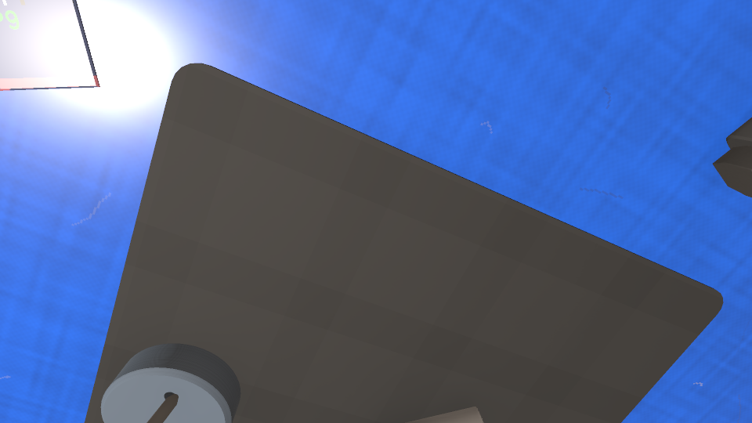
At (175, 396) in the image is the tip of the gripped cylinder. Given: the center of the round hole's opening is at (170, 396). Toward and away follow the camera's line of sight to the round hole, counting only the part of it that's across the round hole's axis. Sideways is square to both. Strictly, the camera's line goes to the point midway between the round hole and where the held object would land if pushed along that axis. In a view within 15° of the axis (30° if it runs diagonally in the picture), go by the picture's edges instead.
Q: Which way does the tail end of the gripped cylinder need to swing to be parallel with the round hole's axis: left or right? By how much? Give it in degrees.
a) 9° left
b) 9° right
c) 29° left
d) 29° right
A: b
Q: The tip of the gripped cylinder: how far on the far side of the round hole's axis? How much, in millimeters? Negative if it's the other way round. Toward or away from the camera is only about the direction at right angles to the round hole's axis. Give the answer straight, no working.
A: -1.4
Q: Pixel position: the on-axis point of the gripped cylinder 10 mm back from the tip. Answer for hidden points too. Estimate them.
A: (158, 418)
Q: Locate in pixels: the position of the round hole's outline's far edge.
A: (168, 400)
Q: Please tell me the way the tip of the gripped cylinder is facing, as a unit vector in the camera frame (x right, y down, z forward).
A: [0.06, -0.25, 0.97]
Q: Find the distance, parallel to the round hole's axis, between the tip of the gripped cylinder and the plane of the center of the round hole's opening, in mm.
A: 0.3 mm
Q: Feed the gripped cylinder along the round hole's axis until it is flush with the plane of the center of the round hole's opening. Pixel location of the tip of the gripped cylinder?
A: (175, 395)
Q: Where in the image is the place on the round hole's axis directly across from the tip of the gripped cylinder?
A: (170, 397)
